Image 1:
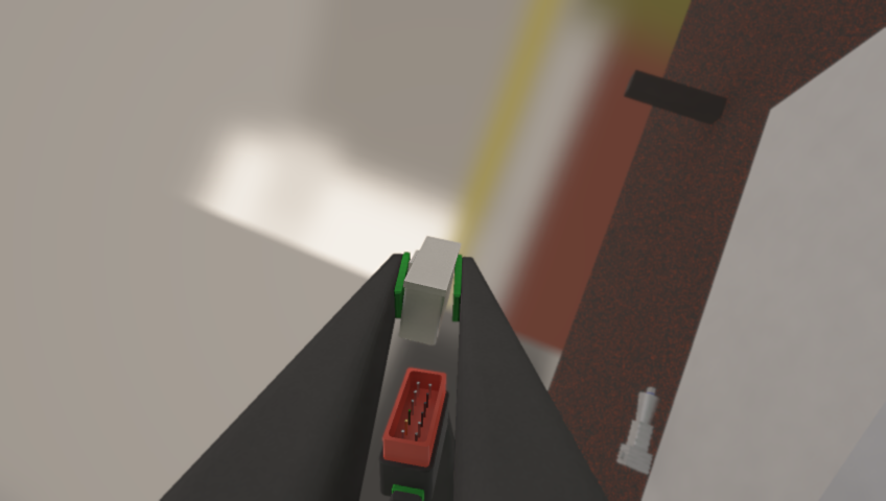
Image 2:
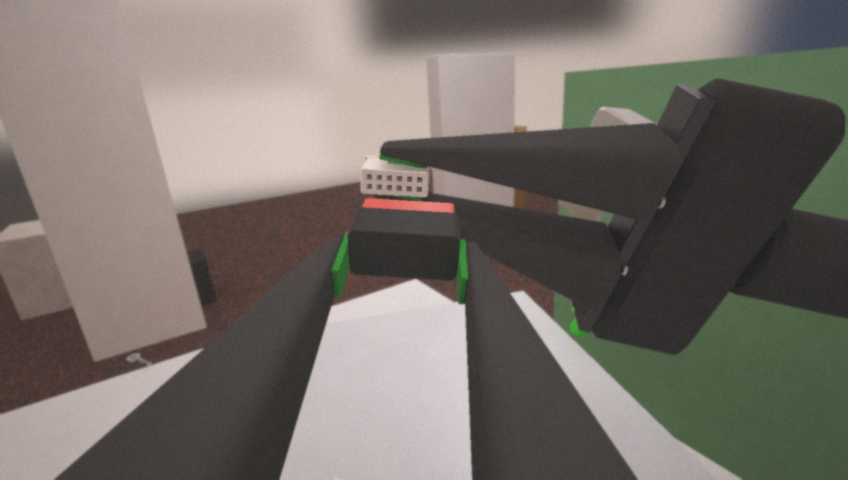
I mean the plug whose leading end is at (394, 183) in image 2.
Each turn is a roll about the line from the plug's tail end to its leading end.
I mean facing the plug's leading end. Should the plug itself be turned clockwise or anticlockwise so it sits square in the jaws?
clockwise

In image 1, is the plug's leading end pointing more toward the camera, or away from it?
away

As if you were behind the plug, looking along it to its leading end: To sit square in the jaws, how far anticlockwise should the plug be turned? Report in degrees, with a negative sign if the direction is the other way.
+7
